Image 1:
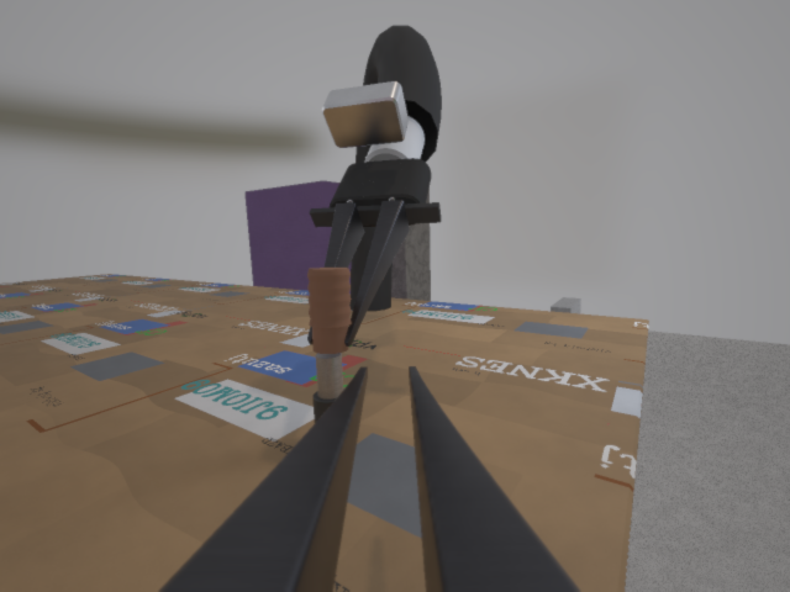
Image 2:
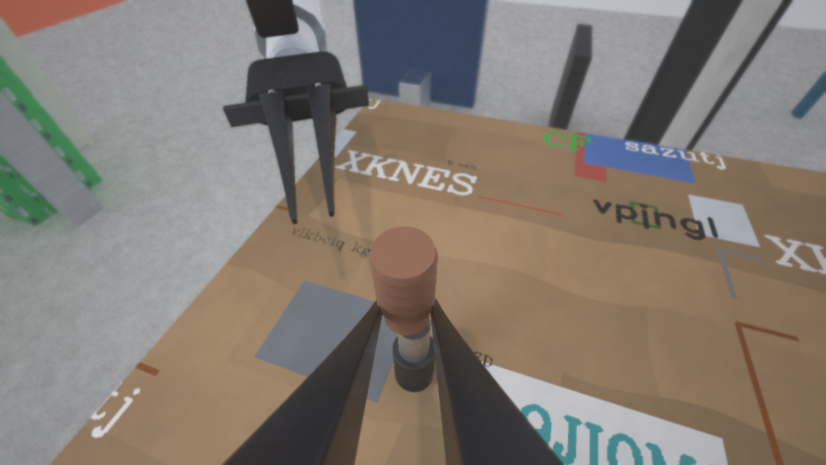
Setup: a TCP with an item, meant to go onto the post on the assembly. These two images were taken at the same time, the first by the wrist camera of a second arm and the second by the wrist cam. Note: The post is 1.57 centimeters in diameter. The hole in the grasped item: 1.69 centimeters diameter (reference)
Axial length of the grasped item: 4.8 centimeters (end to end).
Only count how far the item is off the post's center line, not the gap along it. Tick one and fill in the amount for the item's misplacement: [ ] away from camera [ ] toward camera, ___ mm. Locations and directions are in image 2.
Away from camera, 3.0 mm
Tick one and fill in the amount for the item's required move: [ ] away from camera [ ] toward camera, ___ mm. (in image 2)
Toward camera, 3.0 mm
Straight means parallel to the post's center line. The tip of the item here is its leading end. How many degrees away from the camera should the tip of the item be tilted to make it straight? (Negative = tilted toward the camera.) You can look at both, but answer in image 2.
-3°
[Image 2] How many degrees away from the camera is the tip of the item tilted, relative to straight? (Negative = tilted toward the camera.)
3°
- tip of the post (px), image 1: [328, 354]
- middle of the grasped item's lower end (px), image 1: [330, 349]
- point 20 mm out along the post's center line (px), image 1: [326, 322]
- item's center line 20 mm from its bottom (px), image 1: [330, 316]
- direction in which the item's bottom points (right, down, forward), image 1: [0.01, 0.99, 0.11]
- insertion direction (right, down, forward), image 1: [0.03, 0.99, 0.16]
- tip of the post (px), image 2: [413, 323]
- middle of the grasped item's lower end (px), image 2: [406, 313]
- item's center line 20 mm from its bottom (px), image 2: [405, 291]
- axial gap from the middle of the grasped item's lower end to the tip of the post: 4.1 mm
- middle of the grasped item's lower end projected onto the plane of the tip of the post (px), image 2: [407, 318]
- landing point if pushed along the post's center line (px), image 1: [331, 356]
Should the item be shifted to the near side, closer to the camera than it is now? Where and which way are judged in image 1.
No
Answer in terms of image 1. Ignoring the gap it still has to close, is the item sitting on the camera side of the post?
Yes
